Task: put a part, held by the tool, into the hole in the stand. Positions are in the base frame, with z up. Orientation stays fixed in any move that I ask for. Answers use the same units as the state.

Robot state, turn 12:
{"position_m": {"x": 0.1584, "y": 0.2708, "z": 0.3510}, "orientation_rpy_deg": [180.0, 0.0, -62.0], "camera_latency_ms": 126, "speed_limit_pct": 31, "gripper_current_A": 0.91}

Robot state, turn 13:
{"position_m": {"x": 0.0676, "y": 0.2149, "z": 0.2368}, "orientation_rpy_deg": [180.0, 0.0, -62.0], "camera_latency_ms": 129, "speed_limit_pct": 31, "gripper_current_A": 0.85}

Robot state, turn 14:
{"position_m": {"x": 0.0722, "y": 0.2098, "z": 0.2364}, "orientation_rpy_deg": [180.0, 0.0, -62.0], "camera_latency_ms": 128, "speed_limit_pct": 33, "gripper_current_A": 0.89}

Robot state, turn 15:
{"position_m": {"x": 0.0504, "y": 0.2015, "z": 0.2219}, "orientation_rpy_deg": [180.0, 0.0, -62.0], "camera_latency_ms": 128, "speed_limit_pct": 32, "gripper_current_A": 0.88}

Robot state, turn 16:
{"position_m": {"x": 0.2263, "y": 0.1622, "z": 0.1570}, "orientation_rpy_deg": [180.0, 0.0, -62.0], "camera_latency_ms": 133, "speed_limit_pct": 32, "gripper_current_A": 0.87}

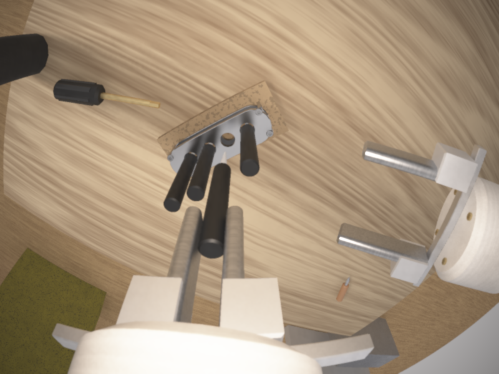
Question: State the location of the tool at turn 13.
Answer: {"x": 0.0676, "y": 0.2149, "z": 0.2368}
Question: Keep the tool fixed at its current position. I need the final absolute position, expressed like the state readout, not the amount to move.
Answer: {"x": 0.2263, "y": 0.1622, "z": 0.1570}
